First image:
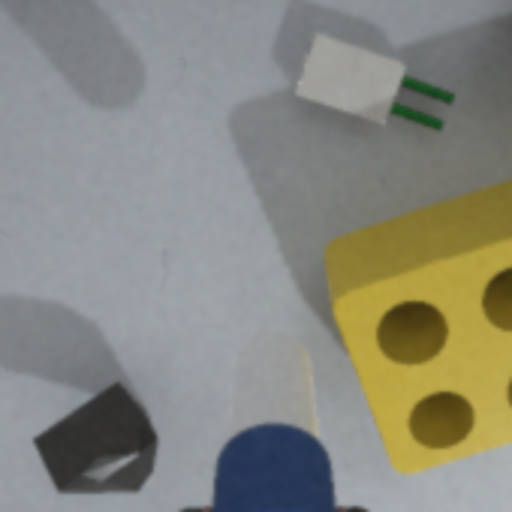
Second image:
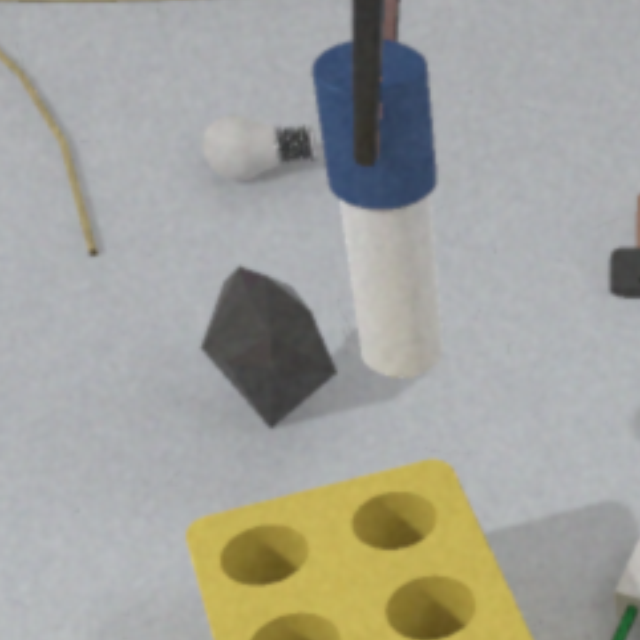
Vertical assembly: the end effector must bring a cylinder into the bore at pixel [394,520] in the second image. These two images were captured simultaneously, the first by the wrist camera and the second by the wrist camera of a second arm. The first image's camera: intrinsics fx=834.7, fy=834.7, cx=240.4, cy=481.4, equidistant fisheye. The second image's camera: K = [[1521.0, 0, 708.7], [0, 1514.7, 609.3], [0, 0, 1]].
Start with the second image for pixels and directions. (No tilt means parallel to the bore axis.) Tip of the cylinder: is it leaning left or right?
Left.
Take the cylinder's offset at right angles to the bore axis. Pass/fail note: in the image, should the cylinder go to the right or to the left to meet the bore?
To the left
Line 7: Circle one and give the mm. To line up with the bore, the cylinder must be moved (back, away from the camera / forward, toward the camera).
Forward, toward the camera, 34.9 mm
